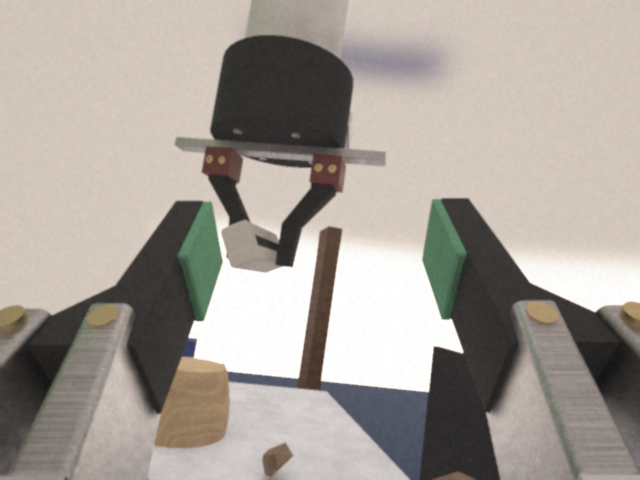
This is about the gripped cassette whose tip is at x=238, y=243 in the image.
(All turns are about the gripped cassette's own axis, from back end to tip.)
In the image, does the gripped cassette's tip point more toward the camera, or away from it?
Toward
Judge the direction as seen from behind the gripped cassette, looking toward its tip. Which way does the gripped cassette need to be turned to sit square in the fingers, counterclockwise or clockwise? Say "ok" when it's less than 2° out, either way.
Counterclockwise
